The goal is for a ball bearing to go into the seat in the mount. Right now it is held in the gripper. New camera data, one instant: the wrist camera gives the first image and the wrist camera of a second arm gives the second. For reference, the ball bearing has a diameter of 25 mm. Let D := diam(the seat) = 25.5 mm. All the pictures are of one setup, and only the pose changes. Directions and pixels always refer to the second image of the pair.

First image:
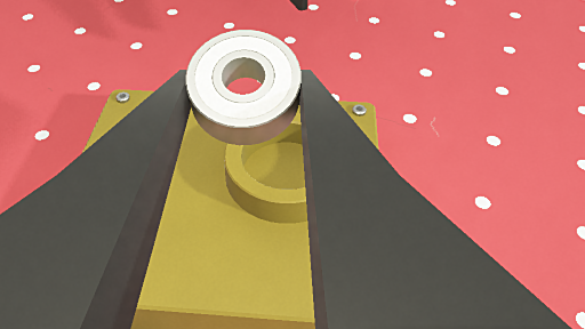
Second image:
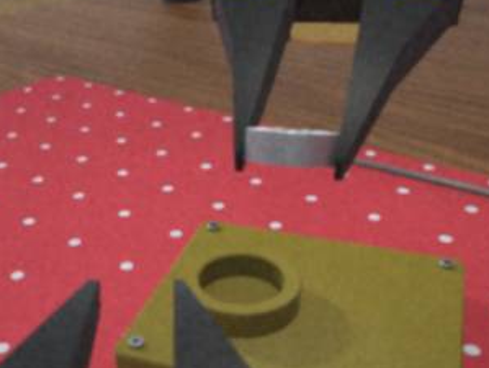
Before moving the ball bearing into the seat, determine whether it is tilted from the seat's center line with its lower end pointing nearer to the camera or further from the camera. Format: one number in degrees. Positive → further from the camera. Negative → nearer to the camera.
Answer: -20
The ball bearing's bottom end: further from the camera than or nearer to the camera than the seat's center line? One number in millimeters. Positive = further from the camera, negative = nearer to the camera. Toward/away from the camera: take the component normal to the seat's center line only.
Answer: +10.9
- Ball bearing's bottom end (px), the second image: (289, 162)
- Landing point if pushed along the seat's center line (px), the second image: (281, 258)
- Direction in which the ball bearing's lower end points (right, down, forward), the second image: [-0.06, 0.96, 0.29]

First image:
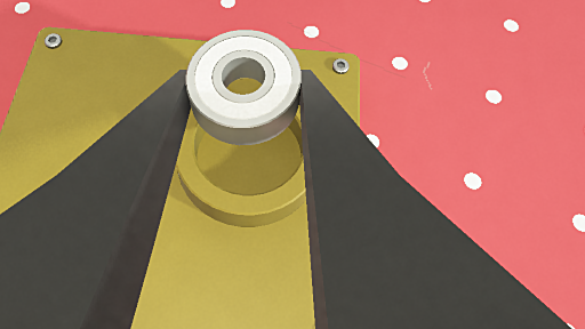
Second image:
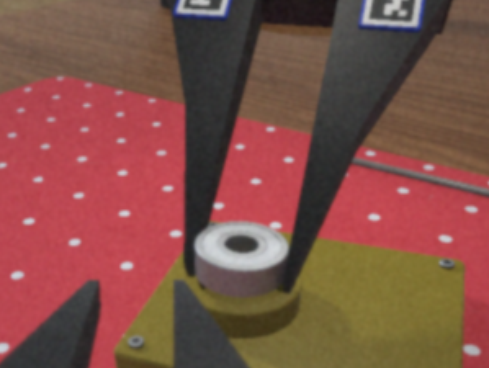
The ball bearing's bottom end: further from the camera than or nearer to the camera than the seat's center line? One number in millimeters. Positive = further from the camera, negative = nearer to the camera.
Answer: -7.8
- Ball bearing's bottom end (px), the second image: (239, 270)
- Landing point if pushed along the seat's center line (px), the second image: (239, 293)
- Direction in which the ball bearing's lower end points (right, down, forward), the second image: [0.01, 0.81, 0.59]
